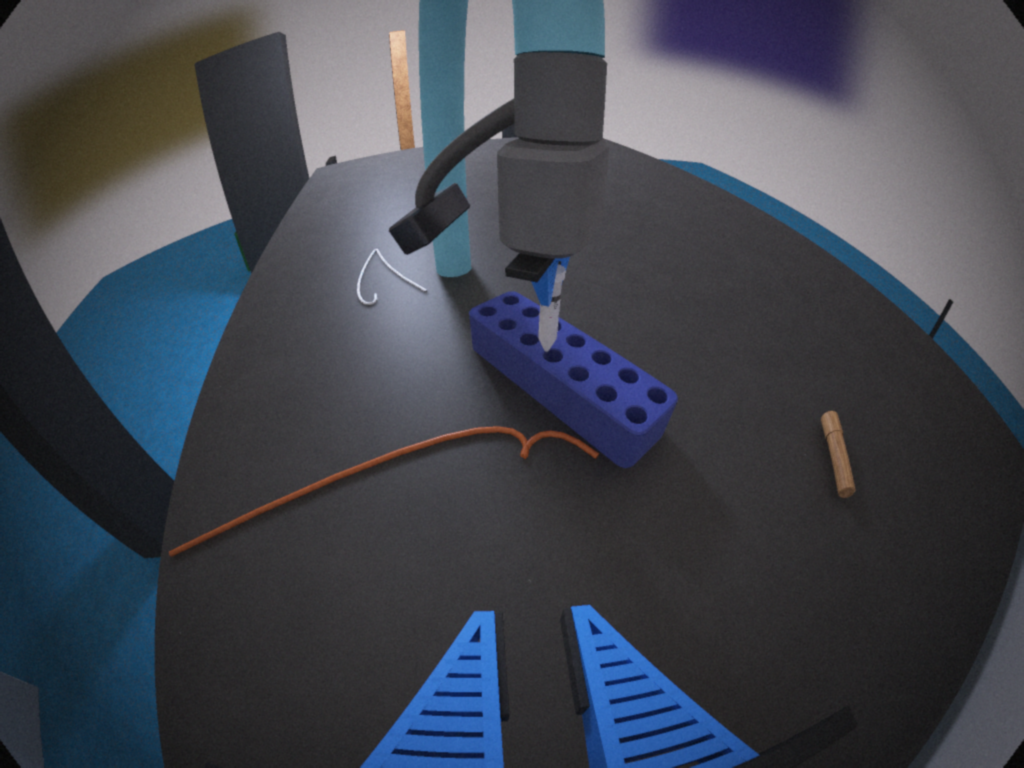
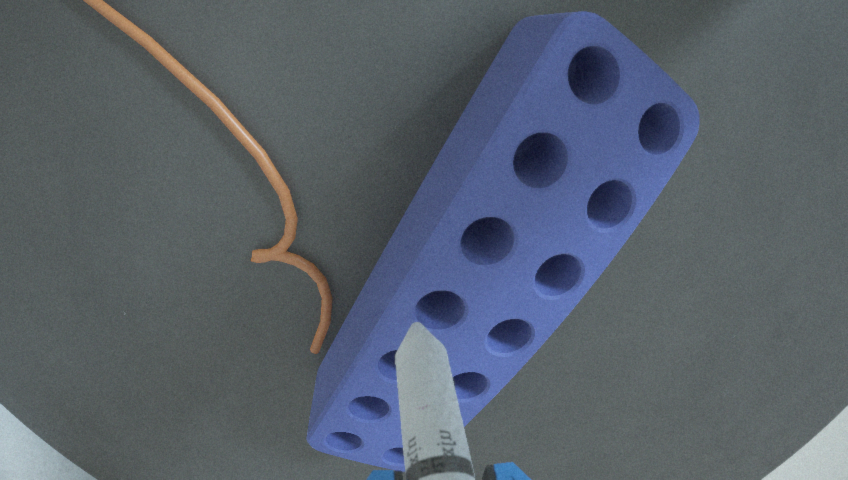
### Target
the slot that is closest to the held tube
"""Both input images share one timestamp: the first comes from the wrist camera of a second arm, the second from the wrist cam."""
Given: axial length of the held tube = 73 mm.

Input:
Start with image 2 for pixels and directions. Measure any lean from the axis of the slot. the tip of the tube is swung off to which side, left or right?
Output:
left
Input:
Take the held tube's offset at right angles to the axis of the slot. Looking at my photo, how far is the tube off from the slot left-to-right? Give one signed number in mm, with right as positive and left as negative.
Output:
-8 mm
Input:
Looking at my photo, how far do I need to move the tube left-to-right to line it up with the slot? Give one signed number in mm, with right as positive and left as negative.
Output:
+8 mm
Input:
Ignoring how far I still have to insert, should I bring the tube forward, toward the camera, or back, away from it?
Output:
I should bring it back.
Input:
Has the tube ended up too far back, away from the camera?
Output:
No
